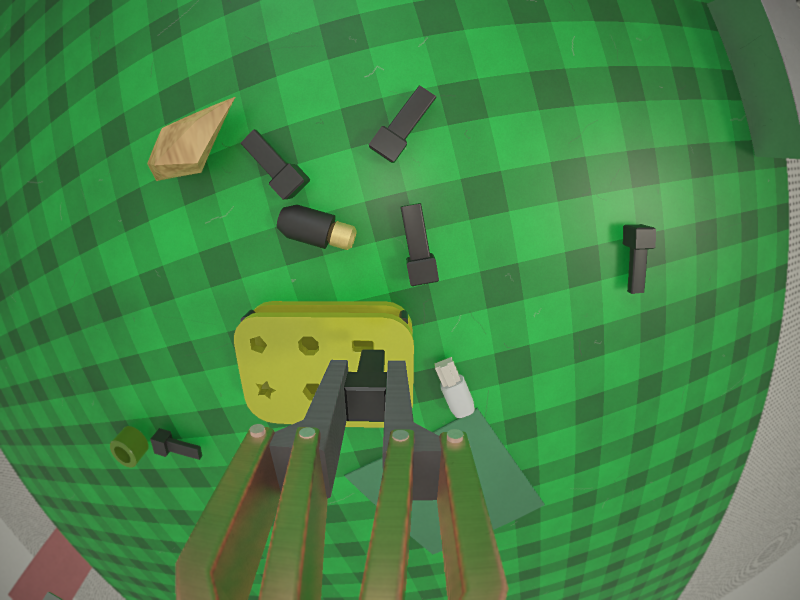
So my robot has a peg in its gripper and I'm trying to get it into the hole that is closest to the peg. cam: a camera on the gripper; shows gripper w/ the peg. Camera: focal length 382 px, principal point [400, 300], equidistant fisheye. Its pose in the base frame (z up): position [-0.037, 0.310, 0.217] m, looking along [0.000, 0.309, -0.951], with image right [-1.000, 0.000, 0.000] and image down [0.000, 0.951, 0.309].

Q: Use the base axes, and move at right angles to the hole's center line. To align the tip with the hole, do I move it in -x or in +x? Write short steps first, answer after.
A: Move right ≈ -6.1 mm, along [-0.98, 0.19, 0.00]
Move away from the camera ≈ 8.3 mm, along [0.19, 0.98, 0.00]
x: -6.1 × -0.98 + 8.3 × 0.19 = 7.6 mm
Answer: +x

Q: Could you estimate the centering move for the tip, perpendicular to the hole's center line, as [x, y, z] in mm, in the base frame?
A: [7.6, 7.0, 0.0]

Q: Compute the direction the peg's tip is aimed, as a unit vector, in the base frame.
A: [0.00, 0.00, -1.00]

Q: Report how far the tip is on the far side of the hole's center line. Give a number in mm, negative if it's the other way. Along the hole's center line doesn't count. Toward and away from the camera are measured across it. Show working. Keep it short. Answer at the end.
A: Tip at [373, 355], hole at [362, 346]
Gap along the axis ≈ 24.8 mm
Pushed straight in, it lands at [376, 335]
Its miss has a component of 13.9 px towards the camera
Scale that way ≈ 1.67 px/mm
Offset = 13.9 / 1.67 = 8.3 mm
Answer: -8.3

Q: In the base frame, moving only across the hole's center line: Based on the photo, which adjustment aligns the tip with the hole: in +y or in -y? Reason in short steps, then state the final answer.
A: Move right ≈ -6.1 mm, along [-0.98, 0.19, 0.00]
Move away from the camera ≈ 8.3 mm, along [0.19, 0.98, 0.00]
y: -6.1 × 0.19 + 8.3 × 0.98 = 7.0 mm
Answer: +y

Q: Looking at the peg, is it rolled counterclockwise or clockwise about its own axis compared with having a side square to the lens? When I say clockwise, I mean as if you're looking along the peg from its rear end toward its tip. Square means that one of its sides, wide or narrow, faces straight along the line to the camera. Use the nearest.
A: counterclockwise

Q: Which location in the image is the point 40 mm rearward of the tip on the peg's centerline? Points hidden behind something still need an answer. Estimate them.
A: [366, 401]

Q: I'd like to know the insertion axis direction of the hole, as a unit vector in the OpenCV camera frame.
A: [0.00, -0.31, 0.95]

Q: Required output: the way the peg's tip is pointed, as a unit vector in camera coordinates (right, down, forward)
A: [0.00, -0.31, 0.95]

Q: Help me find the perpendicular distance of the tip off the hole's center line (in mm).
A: 10.3 mm
